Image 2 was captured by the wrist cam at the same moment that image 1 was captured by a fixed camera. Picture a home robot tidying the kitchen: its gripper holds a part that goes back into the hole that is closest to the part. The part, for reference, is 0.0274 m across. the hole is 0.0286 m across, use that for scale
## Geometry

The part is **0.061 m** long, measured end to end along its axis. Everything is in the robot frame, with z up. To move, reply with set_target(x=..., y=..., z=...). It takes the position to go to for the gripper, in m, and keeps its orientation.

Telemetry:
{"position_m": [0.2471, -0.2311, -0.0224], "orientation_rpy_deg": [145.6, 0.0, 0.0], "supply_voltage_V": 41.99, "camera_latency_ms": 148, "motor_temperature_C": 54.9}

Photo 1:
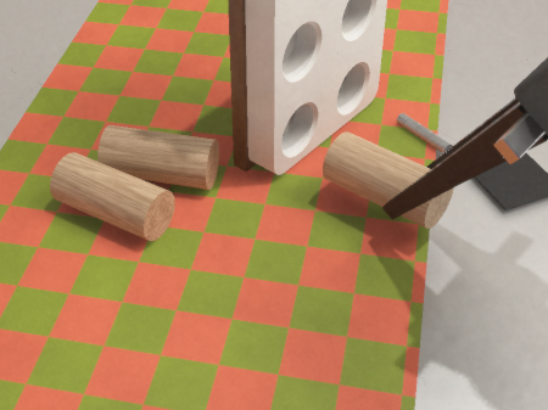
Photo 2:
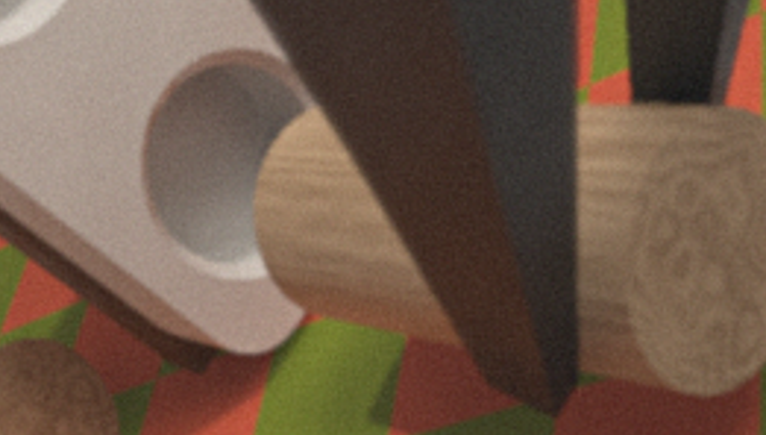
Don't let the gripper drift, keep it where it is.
set_target(x=0.2471, y=-0.2311, z=-0.0224)
